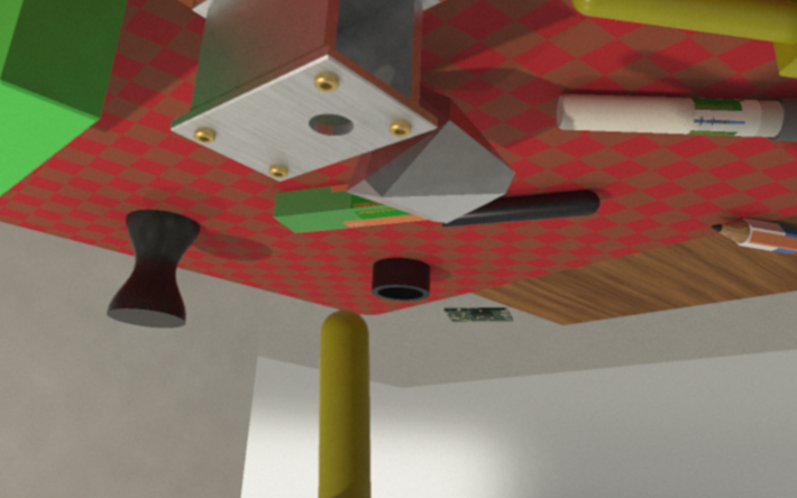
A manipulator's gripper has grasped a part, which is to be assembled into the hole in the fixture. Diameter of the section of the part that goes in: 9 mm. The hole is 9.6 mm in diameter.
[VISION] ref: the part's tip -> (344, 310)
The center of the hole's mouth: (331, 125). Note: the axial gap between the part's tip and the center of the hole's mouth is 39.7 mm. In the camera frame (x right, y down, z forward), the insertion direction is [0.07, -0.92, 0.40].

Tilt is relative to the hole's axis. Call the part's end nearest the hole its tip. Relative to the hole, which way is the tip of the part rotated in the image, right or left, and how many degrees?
Left, 4 degrees

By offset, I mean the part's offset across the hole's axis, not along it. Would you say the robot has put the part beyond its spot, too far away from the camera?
No

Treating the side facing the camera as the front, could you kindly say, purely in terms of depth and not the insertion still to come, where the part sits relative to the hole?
In front of it
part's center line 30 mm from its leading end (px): (344, 484)
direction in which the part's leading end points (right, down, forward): [0.00, -0.92, 0.40]
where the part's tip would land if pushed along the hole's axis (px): (358, 122)
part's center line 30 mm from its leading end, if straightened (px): (332, 484)
